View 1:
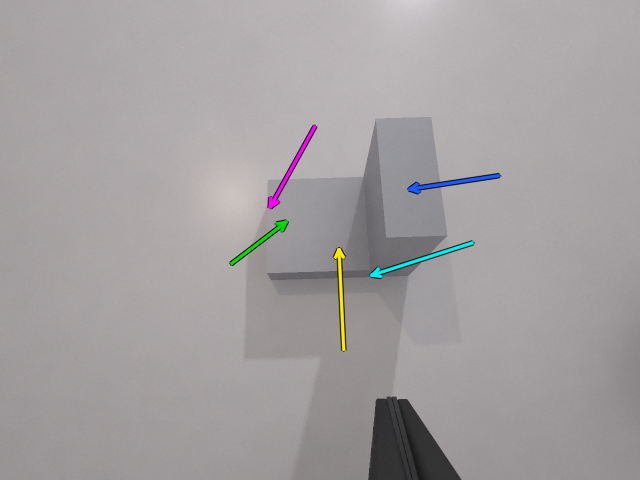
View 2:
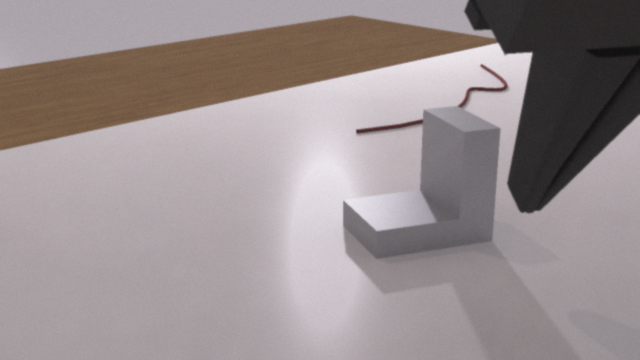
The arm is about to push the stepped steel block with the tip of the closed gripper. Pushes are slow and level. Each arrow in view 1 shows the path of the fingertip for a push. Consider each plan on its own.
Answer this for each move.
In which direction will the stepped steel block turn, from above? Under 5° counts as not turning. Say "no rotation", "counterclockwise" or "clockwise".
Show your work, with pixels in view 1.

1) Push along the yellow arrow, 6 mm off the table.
Center of mass: (364, 215)
Path: (343, 349) to (339, 249)
Looking along the push, its line passes 12 mm left of the center of mass.
Pushing on the left turns it clockwise.
Answer: clockwise

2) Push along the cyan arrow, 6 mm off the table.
Center of mass: (364, 215)
Path: (472, 242) to (372, 275)
Looking along the push, its line passes 25 mm left of the center of mass.
Pushing on the left turns it clockwise.
Answer: clockwise
